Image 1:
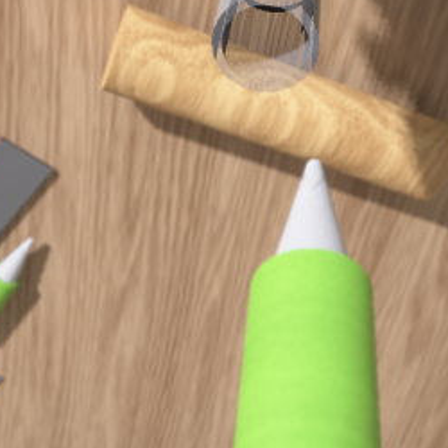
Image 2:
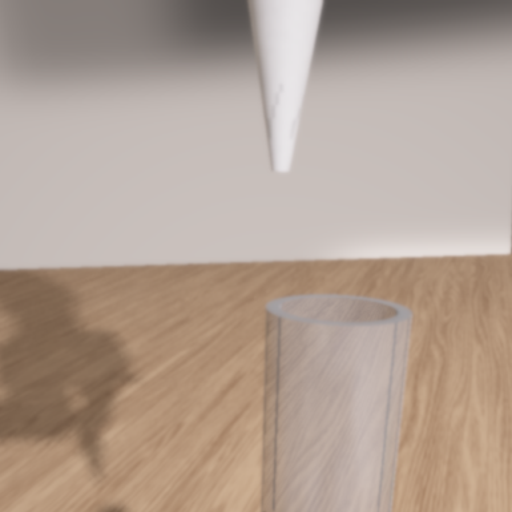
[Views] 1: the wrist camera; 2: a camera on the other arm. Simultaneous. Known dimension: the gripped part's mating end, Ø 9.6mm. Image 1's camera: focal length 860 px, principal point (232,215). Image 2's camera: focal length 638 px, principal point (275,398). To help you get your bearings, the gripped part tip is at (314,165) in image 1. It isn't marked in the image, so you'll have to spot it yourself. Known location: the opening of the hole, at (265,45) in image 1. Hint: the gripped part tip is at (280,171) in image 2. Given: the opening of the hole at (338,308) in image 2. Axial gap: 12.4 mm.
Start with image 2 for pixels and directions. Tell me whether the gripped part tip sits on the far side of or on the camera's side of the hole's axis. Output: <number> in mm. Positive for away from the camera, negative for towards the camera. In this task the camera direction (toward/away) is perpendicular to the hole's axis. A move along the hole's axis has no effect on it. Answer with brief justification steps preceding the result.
Image 2: leading end at (280,171), hole at (338,308)
Image 1: leading end at (314,165), hole at (265,45)
Let g be the gap along the axis, d the offset away from image 2's camera, and s the offset to the right in image 2
s ≈ -6.6 mm
In image 2 it looks 14.2 mm out along the axis: 0.98 g + 0.21 d + 0.01 s = 14.2
In image 1 it looks 14.1 mm out along the axis: 0.47 g + 0.87 d + 0.14 s = 14.1
Solving: g = 12.3 mm, d = 10.6 mm
Answer: 10.6
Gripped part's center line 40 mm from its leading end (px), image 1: (308,422)
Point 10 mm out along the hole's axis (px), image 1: (260,84)
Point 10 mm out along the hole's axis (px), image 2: (345,202)
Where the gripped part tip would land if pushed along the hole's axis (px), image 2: (276,286)
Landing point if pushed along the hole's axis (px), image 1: (316,112)
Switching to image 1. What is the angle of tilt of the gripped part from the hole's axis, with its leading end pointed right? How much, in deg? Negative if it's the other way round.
0
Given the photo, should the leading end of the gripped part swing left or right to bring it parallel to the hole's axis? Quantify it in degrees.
0°
